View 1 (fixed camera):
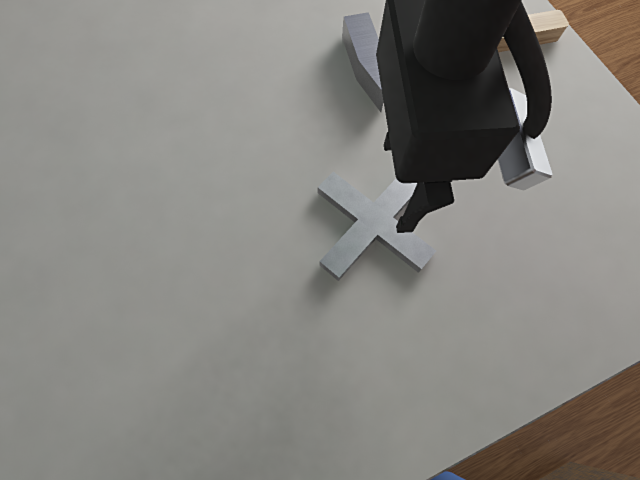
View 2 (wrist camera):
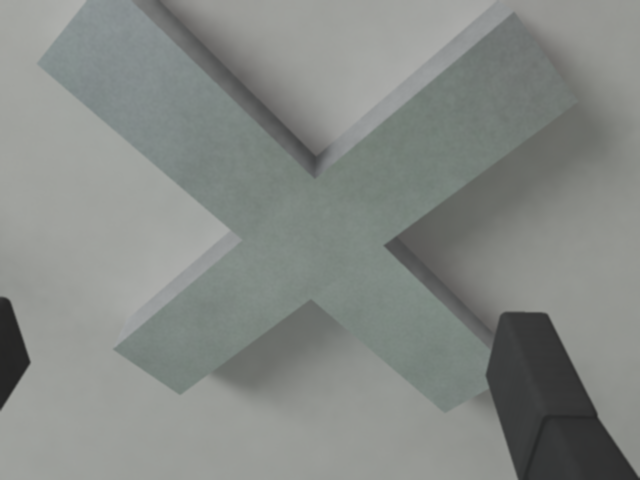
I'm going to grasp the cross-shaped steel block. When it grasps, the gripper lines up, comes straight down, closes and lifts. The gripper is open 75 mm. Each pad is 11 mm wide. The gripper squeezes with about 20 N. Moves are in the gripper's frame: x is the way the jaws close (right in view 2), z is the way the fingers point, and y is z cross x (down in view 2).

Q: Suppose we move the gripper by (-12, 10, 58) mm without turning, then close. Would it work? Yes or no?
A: No

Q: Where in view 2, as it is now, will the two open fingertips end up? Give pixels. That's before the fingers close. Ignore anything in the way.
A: (92, 208) and (385, 216)

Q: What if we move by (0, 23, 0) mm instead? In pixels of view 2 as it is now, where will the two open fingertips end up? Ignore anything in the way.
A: (54, 428) and (468, 440)

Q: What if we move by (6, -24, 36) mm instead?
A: (107, 108) and (500, 119)

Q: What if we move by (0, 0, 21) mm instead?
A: (73, 258) and (465, 269)
